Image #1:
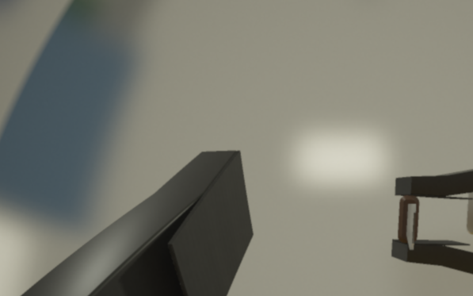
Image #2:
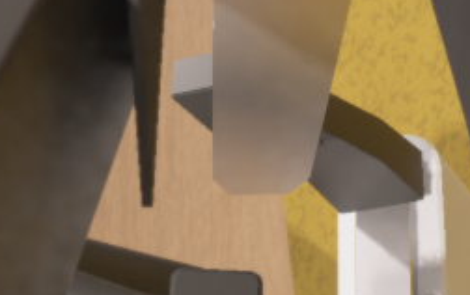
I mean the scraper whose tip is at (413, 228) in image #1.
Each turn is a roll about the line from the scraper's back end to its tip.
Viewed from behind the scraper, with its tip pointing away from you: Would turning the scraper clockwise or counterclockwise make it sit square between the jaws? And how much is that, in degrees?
0°
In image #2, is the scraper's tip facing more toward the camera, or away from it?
Away
